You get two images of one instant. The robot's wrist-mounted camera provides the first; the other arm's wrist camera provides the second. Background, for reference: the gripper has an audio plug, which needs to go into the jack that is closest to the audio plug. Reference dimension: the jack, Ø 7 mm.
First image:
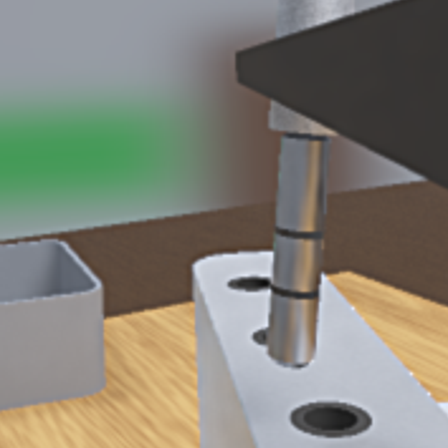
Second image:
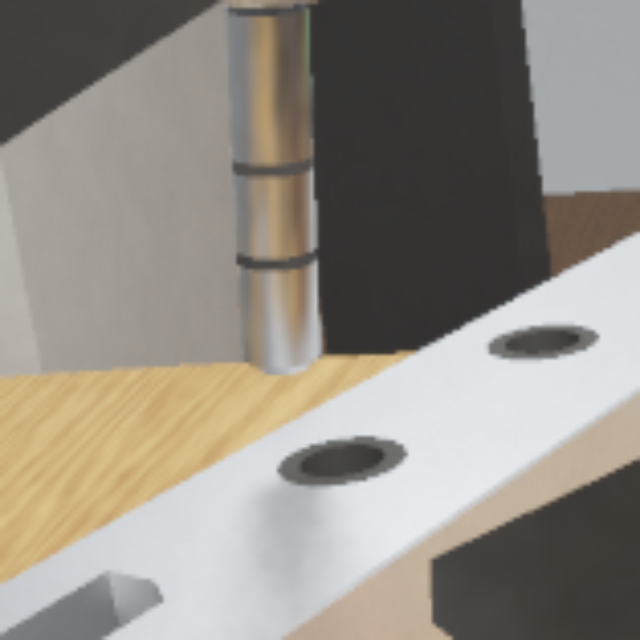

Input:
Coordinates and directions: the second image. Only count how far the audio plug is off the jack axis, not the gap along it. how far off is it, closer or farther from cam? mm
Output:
farther, 3.4 mm

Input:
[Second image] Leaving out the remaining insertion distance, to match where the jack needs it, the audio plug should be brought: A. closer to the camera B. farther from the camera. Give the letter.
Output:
A

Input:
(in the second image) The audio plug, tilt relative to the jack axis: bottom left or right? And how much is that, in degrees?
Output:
left, 6 degrees

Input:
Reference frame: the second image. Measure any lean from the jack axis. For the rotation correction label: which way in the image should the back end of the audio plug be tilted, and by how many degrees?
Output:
Left, 6°

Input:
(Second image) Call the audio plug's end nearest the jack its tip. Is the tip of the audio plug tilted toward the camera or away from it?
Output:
away

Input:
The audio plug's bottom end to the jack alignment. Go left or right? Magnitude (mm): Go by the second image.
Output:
right, 3.7 mm

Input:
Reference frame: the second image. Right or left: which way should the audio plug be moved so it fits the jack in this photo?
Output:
right

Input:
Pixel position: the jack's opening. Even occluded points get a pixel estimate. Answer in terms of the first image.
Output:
(330, 418)

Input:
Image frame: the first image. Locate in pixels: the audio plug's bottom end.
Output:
(290, 362)

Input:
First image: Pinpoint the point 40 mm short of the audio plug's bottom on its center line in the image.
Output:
(312, 54)

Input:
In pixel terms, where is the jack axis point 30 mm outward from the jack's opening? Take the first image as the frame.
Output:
(322, 188)

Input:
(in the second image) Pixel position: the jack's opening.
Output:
(342, 461)

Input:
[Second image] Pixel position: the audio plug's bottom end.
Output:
(281, 365)

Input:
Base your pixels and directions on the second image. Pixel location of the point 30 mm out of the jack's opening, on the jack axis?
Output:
(288, 94)

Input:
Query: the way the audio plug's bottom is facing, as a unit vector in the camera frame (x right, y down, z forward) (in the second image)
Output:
[0.01, 0.90, 0.44]

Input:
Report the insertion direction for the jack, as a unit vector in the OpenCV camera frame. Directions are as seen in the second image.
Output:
[0.12, 0.91, 0.39]

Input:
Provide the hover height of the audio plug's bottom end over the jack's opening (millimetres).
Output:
7.7 mm

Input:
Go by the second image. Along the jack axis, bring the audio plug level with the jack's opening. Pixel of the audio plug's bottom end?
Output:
(295, 454)

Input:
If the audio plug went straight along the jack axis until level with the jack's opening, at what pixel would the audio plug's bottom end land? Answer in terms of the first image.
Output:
(292, 421)

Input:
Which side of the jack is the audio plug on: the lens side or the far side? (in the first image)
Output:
the lens side
